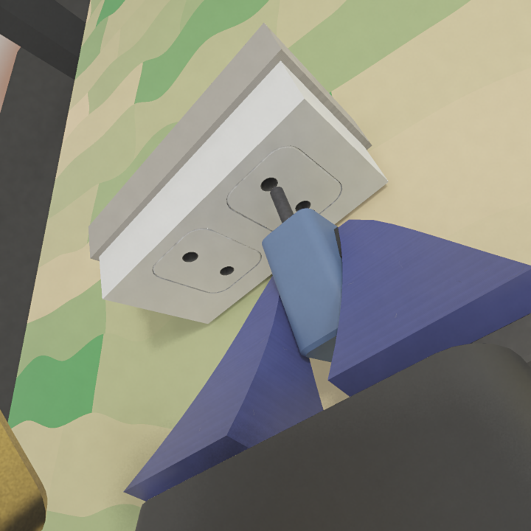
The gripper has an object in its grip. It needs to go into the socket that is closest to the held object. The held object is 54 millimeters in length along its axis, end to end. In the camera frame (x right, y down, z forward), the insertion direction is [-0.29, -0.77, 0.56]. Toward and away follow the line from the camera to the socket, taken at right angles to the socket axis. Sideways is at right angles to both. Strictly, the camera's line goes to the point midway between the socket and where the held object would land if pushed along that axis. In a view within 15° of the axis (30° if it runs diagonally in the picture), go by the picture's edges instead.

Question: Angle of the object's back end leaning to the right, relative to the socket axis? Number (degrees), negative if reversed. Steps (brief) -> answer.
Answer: Tip at (293,202)
30 mm back along its center line: (325,274)
If it were straight, that would be at (327,272)
The difference has a component of 2.0 px to the left
At about 3.44 px/mm, that's 2.0 / 3.44 = 0.6 mm
Its back end leans asin(0.6 / 30) = 1° that way, so its tip points to the right
Answer: -1

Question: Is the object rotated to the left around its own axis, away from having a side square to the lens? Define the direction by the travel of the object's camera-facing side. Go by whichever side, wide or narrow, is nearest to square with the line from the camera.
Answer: Yes

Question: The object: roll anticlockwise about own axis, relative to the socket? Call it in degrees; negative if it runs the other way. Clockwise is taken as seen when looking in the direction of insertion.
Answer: -1

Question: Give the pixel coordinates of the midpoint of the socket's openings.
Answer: (286,196)

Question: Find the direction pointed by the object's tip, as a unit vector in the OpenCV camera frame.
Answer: [-0.28, -0.79, 0.55]

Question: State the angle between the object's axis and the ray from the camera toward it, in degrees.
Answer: 50°

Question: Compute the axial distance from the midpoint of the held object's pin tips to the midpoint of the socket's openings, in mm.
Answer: 4.7 mm

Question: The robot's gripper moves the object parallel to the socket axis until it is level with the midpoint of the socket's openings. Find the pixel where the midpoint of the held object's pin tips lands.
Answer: (289,192)

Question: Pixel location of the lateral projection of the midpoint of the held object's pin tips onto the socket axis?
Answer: (291,205)
